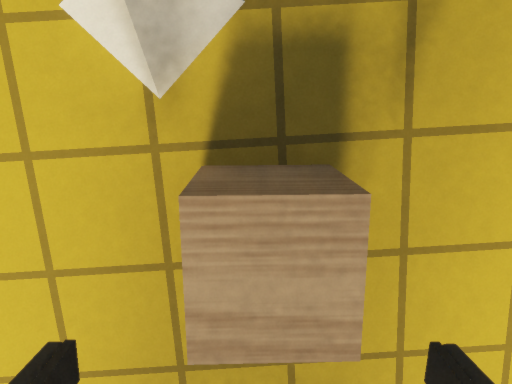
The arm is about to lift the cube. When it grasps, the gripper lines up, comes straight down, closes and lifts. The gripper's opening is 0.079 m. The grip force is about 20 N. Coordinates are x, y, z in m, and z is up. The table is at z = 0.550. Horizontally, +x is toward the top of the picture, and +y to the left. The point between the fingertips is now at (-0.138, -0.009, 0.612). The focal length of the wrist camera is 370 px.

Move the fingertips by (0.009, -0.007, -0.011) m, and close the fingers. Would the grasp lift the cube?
No.

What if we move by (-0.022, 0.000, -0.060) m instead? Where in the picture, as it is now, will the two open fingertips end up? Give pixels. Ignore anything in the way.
(152, 306) and (349, 308)

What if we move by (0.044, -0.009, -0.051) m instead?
(160, 141) and (394, 146)
